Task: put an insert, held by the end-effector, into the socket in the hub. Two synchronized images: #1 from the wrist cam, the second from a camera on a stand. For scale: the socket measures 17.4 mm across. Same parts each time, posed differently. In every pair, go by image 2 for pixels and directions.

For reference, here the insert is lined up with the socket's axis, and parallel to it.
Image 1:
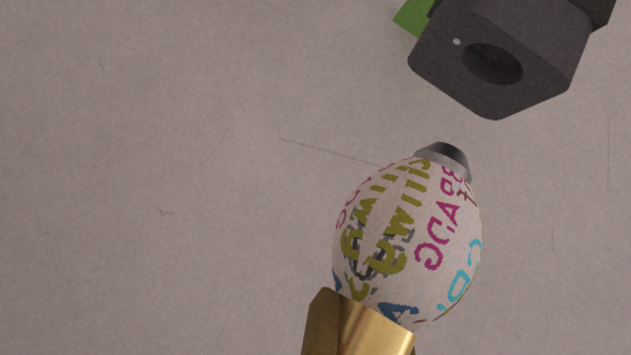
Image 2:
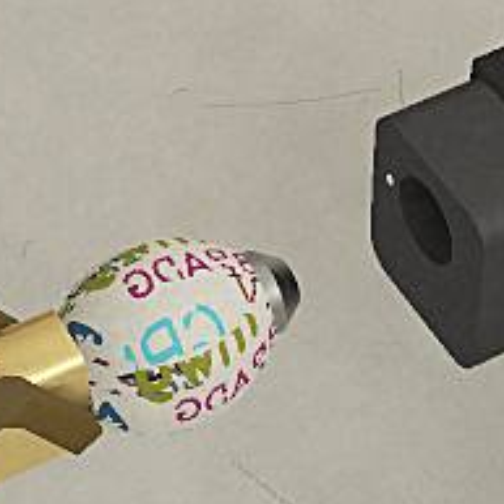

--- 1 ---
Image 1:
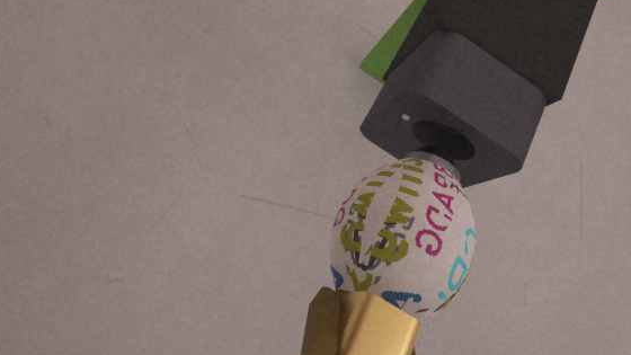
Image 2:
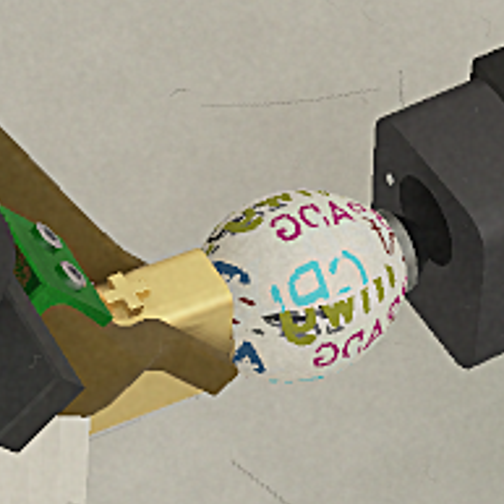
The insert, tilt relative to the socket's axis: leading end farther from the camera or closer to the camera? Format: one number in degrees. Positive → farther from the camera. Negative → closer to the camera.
+5
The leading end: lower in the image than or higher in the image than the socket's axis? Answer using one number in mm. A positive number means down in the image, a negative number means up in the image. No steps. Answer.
+3
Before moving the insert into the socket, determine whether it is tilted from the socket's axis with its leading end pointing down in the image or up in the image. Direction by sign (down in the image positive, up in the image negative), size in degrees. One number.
+3
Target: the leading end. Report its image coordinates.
x=414, y=242

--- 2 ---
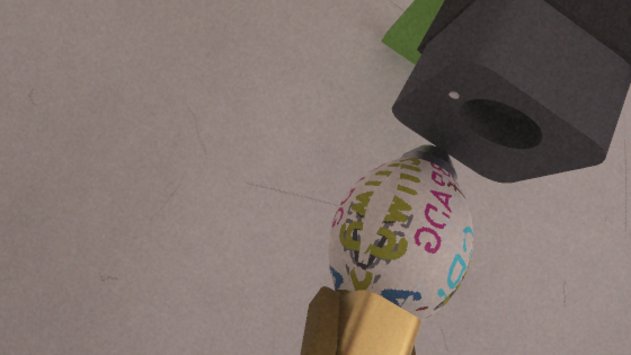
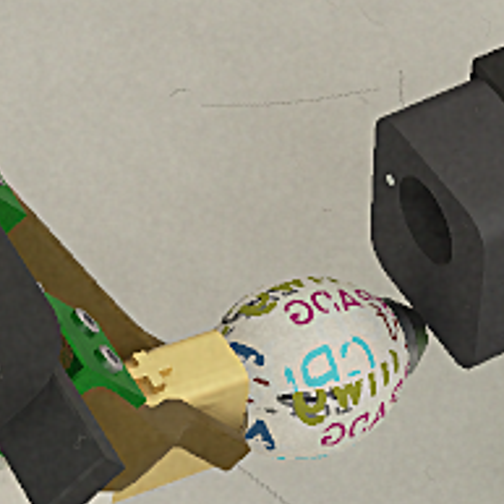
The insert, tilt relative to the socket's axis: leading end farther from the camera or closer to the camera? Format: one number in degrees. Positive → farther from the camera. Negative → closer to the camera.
+9
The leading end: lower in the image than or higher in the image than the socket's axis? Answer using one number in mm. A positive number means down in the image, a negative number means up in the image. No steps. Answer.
+17
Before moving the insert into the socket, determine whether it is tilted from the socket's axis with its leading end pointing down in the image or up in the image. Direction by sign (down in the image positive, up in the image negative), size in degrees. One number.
+5
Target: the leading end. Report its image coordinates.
x=414, y=329

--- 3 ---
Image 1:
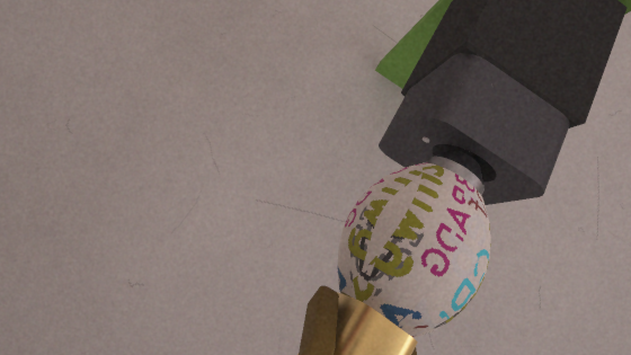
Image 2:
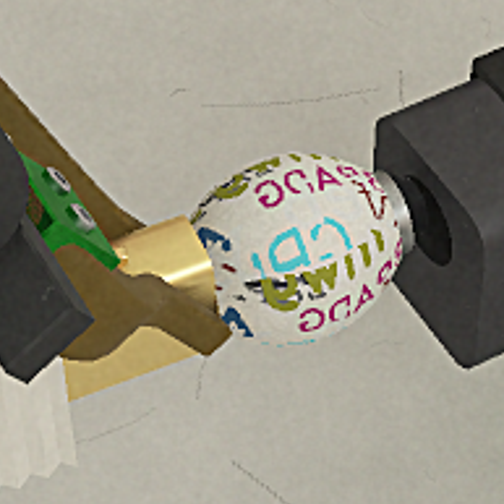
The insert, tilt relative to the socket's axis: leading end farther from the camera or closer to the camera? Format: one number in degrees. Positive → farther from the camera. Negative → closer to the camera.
-4
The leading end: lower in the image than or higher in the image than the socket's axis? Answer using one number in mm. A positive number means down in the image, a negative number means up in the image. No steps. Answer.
-3
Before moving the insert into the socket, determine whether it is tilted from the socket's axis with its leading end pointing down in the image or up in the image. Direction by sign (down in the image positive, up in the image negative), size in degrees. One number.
+3
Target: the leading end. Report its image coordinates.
x=416, y=203
